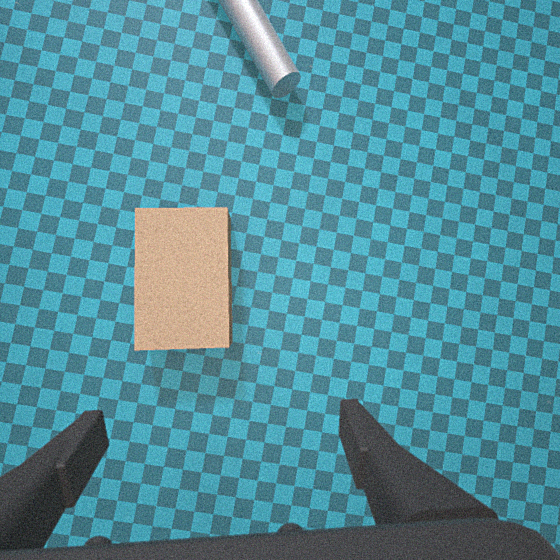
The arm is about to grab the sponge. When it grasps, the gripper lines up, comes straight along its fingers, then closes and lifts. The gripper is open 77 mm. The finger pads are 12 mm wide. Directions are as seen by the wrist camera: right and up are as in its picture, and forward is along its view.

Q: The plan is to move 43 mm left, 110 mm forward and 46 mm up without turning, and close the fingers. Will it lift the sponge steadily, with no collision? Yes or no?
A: Yes

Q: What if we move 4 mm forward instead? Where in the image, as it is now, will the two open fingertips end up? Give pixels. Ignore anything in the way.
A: [113, 422] and [337, 412]

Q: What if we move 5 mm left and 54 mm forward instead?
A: [154, 377] and [308, 371]

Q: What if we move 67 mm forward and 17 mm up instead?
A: [174, 338] and [316, 333]
